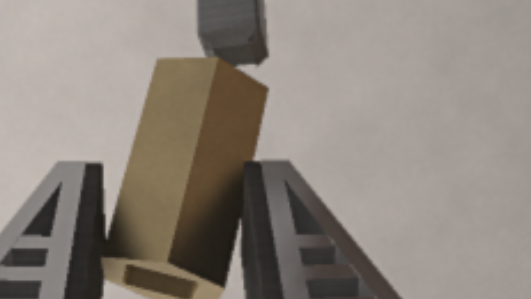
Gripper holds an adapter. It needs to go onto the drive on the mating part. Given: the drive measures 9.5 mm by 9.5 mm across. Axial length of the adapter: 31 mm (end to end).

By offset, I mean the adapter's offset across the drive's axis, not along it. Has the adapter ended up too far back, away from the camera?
Yes

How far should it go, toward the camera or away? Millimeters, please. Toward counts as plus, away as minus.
+1 mm

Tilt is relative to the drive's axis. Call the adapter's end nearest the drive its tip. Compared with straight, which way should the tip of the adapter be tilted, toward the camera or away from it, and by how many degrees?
Away from the camera, 3°

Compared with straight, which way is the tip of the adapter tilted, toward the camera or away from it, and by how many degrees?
Toward the camera, 3°

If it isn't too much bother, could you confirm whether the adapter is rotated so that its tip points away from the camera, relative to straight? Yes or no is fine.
No

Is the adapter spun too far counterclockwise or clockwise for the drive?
Clockwise

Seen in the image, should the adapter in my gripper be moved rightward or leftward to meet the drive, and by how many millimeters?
Rightward, 4 mm

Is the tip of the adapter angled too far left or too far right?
Too far right
